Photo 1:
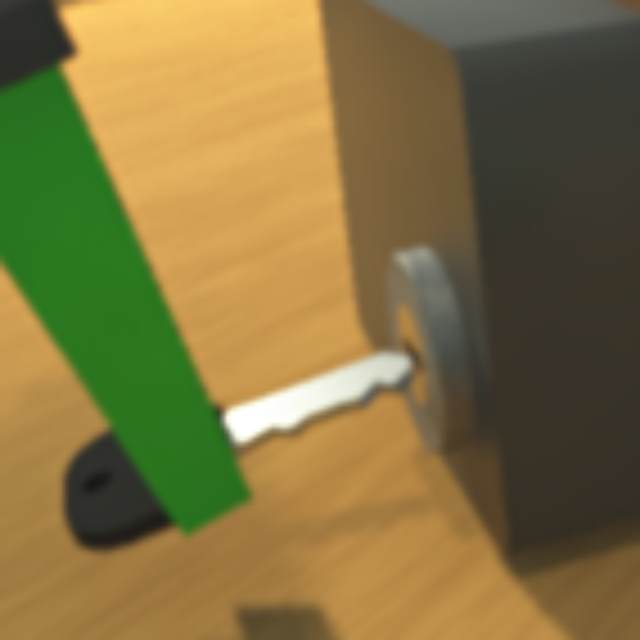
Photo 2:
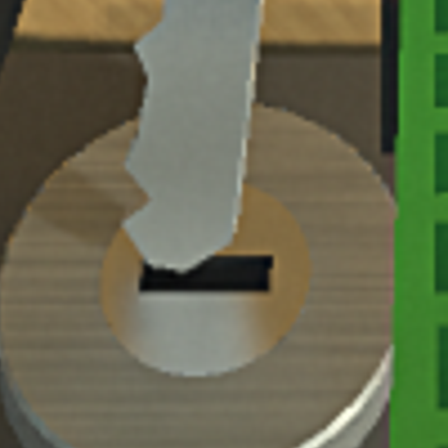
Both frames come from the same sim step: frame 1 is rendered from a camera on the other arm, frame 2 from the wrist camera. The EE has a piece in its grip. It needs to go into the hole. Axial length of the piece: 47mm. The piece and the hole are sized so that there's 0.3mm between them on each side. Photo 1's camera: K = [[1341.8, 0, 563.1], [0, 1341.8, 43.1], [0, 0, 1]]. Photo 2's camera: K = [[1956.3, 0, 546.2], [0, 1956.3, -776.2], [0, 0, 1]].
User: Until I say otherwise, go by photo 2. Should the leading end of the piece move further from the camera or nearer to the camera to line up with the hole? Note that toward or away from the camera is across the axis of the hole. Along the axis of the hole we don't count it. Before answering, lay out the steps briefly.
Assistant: Photo 2: tip at [171, 255], hole at [206, 274]
Photo 1: tip at [411, 367], hole at [412, 354]
Let g be the gap along the axis, d the offset away from photo 2's camera, and s the offset to the right in photo 2
s ≈ -2.4 mm
In photo 2 it looks 1.3 mm out along the axis: 0.56 g + 0.83 d + 0.01 s = 1.3
In photo 1 it looks 0.6 mm out along the axis: 0.98 g + 0.06 d + 0.18 s = 0.6
Solving: g = 1.0 mm, d = 0.9 mm
Answer: nearer
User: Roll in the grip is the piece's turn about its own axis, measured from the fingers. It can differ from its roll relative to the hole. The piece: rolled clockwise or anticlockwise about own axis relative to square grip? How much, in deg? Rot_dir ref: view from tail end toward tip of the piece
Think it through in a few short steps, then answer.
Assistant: Across its tip, its midline runs from [153, 252] to [188, 258]
Square in the fingers, that would run from [152, 254] to [189, 256]
So it's rolled about 7° clockwise
Answer: 7° clockwise
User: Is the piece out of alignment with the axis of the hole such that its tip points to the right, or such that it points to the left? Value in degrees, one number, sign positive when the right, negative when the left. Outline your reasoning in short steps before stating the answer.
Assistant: Tip at [171, 255]
10 mm back along its center line: [183, 136]
If it were straight, that would be at [170, 159]
The difference has a component of 13.4 px to the right
At about 15.28 px/mm, that's 13.4 / 15.28 = 0.9 mm
Its tail end leans asin(0.9 / 10) = 5° that way, so its tip points to the left
Answer: -5
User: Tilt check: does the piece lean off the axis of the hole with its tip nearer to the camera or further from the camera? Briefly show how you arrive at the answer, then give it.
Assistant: Tip at [171, 255]
10 mm back along its center line: [183, 136]
If it were straight, that would be at [170, 159]
The difference has a component of 24.1 px further from the camera
At about 13.15 px/mm, that's 24.1 / 13.15 = 1.8 mm
Its tail end leans asin(1.8 / 10) = 10° that way, so its tip points nearer to the camera
Answer: nearer
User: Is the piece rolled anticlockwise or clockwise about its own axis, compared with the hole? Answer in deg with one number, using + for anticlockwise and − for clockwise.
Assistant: -8
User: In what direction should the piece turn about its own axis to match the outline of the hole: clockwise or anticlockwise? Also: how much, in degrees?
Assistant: 8° anticlockwise
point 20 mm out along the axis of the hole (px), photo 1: [269, 388]
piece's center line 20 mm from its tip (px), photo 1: [270, 423]
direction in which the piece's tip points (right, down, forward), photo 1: [0.92, -0.32, 0.23]
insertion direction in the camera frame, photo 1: [0.93, -0.15, 0.34]
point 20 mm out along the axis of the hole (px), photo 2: [207, 75]
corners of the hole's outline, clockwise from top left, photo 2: [143, 254], [273, 254], [270, 293], [137, 293]
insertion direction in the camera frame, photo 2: [-0.08, 0.88, 0.46]
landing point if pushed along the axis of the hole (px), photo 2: [171, 264]
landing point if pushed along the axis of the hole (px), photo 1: [417, 365]
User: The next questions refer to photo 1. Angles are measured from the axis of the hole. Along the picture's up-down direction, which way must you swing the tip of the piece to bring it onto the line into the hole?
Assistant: Downward
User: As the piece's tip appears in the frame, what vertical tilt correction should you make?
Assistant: Tip tilted down
